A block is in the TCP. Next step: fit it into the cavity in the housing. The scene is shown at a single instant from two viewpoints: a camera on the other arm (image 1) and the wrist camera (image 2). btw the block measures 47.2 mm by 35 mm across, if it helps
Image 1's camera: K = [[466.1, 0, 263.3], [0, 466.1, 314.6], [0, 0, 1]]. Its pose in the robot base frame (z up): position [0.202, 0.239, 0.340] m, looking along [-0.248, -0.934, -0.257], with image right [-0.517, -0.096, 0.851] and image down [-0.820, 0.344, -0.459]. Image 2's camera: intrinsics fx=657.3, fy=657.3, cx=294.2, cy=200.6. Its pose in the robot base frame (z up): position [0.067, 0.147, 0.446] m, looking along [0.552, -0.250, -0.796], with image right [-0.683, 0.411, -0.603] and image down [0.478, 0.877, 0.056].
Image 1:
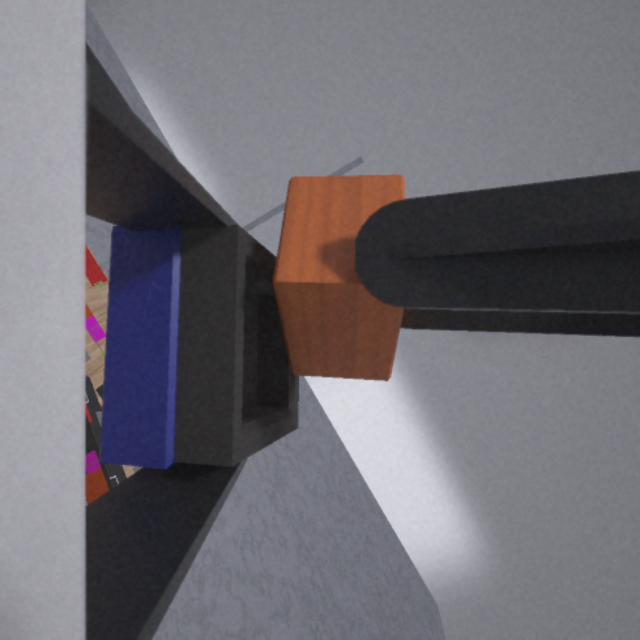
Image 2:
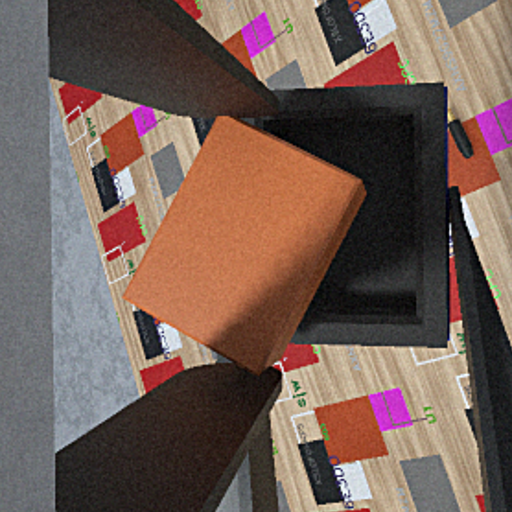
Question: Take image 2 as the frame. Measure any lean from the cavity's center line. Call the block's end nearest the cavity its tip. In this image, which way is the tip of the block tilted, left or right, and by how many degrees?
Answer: Left, 2 degrees

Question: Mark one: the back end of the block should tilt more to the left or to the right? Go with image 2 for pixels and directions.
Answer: left

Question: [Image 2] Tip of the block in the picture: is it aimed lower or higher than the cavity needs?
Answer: lower

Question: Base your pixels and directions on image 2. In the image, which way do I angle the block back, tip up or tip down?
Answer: Tip up

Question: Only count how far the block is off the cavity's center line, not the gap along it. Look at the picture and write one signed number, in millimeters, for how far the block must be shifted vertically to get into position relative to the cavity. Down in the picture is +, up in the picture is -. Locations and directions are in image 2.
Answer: -7.3 mm

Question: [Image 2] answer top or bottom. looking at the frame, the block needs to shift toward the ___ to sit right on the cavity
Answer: top

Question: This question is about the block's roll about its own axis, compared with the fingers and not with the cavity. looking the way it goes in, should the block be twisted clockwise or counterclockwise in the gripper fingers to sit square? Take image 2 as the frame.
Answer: counterclockwise

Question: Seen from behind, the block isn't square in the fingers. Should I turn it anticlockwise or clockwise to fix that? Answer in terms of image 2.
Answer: anticlockwise

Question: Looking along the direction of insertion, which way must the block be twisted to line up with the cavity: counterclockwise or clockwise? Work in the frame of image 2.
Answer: counterclockwise
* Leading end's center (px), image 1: x=290, y=283
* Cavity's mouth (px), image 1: x=274, y=347
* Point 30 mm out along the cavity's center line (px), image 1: x=377, y=348
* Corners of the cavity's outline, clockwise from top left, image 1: x=247, y=263, x=295, y=293, x=293, y=408, x=244, y=427
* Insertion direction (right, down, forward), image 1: [-0.96, 0.01, 0.29]
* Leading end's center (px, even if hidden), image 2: x=264, y=244
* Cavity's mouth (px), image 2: x=337, y=216
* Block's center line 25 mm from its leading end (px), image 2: x=243, y=240
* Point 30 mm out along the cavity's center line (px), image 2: x=320, y=220
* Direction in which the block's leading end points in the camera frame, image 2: [0.15, 0.10, 0.98]
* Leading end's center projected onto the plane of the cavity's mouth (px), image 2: x=270, y=242
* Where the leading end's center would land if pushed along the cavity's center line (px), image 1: x=269, y=284

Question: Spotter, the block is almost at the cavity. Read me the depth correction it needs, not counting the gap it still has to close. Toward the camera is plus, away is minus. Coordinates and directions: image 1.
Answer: -5.1 mm

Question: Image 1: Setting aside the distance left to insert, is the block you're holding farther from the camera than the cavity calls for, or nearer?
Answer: Nearer

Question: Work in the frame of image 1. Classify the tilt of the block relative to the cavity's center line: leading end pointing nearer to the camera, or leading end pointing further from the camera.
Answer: Nearer

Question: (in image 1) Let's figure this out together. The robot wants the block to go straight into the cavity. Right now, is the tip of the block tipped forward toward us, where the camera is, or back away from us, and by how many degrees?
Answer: Forward toward us, 6 degrees.
